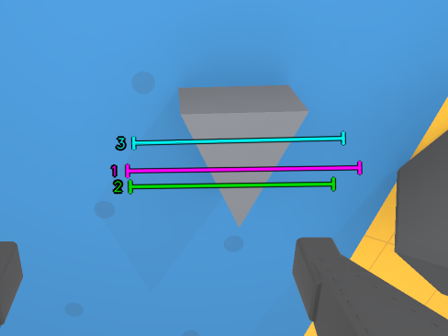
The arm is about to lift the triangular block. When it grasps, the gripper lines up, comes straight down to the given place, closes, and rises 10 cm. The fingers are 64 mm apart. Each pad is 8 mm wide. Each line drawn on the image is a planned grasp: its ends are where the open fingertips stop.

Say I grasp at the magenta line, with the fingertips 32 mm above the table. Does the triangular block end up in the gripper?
No.
